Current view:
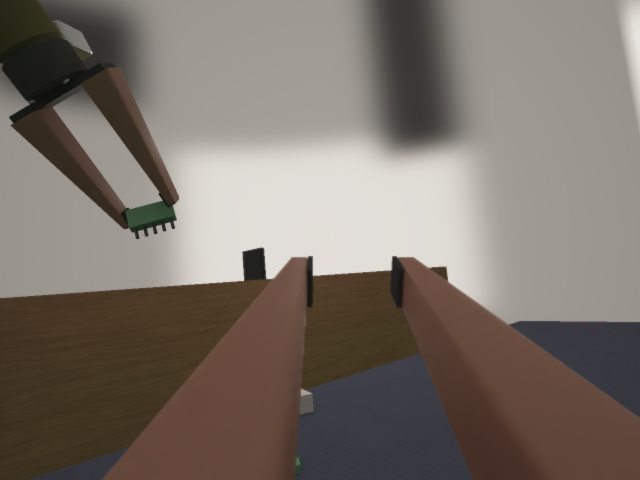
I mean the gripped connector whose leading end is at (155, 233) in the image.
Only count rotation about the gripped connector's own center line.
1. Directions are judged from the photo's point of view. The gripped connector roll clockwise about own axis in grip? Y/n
yes
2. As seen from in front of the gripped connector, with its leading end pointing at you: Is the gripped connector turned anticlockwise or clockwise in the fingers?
clockwise
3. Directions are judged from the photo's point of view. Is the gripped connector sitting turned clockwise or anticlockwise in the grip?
clockwise
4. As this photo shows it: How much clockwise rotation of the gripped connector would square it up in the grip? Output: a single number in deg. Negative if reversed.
-23
